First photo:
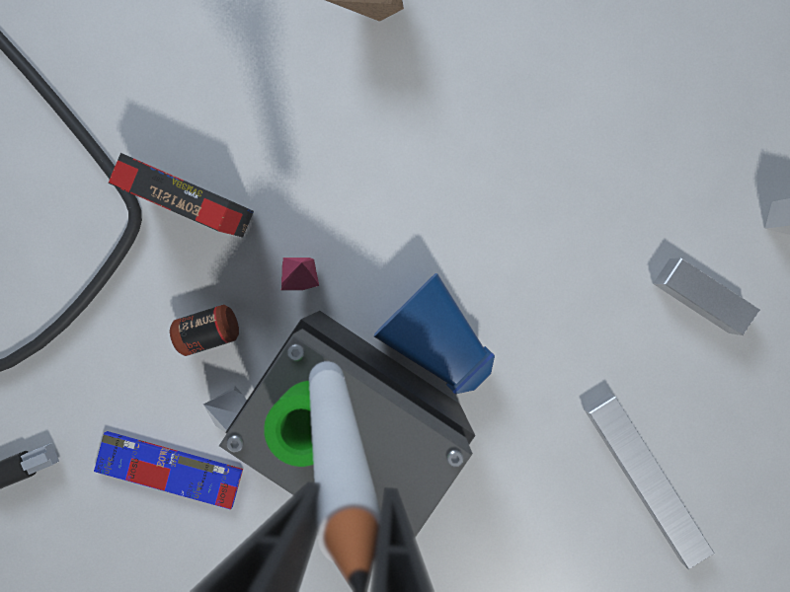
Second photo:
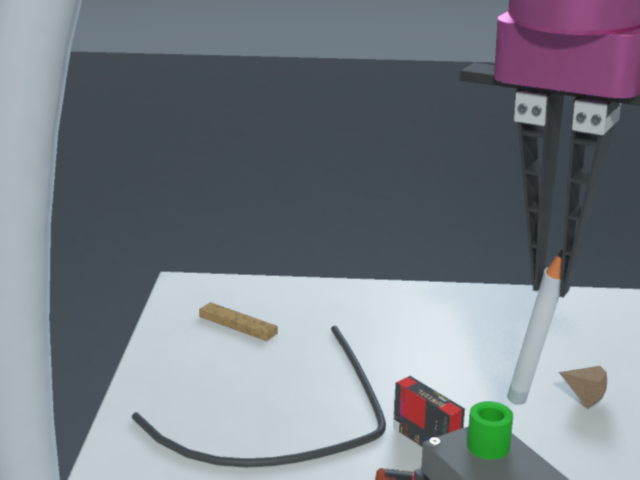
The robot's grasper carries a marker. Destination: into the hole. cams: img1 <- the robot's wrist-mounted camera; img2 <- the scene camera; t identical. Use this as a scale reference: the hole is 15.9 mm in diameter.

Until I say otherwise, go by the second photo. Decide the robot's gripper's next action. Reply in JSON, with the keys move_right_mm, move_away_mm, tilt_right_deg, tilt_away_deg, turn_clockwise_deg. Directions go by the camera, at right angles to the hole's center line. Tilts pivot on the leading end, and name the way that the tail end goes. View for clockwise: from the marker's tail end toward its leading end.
{"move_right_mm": -14.6, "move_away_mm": -17.2, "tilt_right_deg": -8, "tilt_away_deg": 9, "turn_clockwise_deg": 0}

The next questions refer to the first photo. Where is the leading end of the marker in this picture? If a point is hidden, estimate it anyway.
[326, 377]

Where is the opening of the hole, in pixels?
[300, 430]

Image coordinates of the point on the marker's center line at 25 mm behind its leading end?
[329, 399]

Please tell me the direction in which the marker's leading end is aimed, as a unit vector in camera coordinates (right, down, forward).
[-0.17, -0.15, 0.97]

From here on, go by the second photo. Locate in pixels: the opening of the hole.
[491, 412]

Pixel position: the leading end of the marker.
[516, 399]

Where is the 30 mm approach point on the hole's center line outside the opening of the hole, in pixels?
[495, 372]

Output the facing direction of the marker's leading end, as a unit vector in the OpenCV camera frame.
[-0.12, 0.81, 0.58]

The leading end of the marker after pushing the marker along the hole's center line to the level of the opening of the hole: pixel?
[516, 400]

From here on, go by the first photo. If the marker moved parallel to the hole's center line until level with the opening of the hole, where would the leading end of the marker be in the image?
[326, 376]
